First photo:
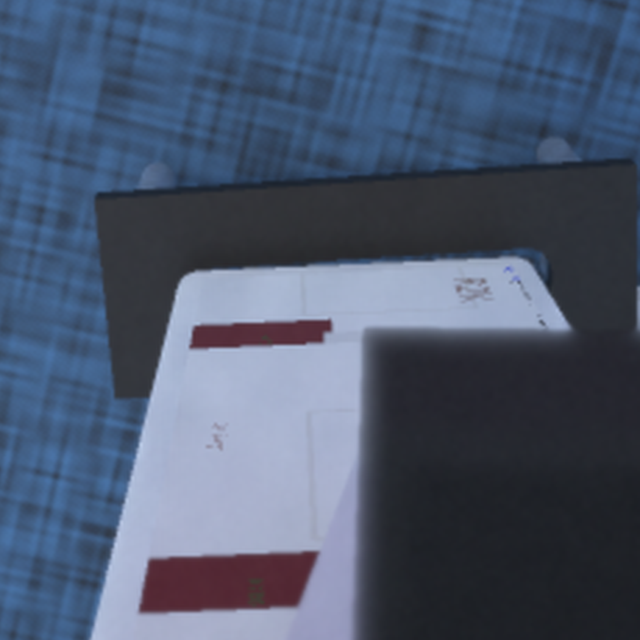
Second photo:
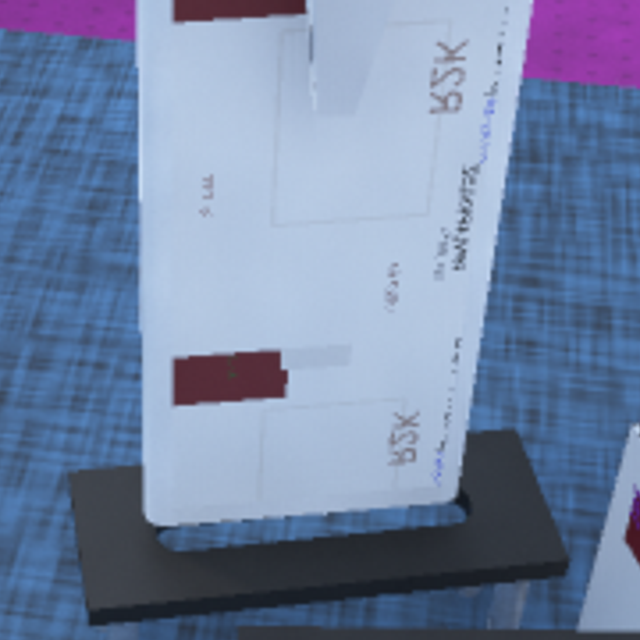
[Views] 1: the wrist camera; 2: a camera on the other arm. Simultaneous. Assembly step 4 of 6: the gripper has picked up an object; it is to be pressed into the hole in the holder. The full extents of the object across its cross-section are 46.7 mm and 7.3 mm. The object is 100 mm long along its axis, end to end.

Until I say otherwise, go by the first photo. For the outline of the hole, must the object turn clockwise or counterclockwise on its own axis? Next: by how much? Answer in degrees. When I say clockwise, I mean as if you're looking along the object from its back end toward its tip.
Counterclockwise, 1°
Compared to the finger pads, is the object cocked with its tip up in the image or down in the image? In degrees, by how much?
Down, 2°
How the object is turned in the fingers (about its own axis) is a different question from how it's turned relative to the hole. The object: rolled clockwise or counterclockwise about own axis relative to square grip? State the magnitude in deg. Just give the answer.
Counterclockwise, 3°
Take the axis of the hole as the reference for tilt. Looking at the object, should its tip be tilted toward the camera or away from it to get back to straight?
toward
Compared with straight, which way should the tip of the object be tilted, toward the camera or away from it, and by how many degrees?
Toward the camera, 2°
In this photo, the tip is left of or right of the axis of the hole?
Left
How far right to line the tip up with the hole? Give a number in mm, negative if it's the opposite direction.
2.0
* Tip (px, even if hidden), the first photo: (356, 288)
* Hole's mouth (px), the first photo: (372, 288)
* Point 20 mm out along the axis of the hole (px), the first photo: (382, 342)
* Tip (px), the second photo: (300, 504)
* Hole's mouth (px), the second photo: (314, 516)
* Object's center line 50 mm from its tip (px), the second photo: (320, 224)
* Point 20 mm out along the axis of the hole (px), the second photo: (323, 419)
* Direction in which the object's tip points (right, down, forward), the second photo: [0.01, 0.74, 0.67]
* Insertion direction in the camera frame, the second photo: [0.01, 0.71, 0.70]
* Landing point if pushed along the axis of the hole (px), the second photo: (299, 514)
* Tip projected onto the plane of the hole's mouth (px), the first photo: (355, 283)
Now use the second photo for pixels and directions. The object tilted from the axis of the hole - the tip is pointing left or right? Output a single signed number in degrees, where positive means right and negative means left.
1
